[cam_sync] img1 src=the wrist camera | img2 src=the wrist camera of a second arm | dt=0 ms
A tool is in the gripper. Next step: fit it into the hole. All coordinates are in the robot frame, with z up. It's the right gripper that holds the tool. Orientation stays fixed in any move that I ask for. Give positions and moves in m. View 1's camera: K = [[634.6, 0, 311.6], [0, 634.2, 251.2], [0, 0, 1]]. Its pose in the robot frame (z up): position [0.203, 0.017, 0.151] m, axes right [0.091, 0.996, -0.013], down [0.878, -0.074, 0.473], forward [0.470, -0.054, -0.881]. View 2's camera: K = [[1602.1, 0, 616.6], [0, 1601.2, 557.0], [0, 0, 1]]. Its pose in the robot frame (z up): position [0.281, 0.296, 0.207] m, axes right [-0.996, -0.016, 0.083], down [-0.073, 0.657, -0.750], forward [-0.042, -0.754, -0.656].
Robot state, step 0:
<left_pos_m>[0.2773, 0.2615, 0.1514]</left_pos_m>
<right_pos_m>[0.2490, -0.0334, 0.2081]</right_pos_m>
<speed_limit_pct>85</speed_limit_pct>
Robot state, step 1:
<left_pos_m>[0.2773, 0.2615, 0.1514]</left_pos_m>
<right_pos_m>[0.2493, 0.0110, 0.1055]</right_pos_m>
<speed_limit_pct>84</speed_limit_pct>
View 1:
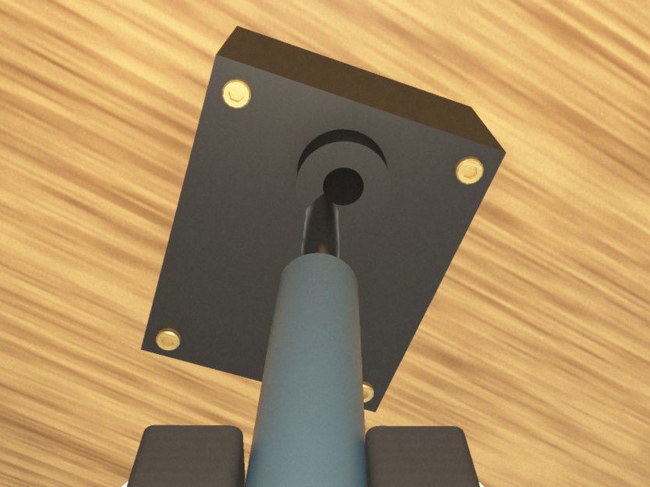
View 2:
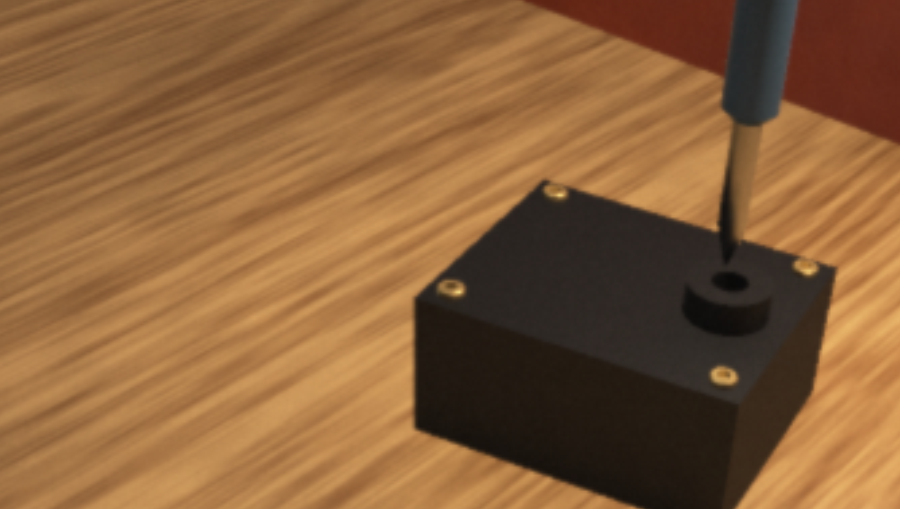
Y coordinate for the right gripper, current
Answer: 0.0110

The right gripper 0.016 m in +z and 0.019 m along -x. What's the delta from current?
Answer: [-0.0190, 0.0000, 0.0160]

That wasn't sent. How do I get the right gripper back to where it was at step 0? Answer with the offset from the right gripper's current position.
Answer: [-0.0003, -0.0444, 0.1026]
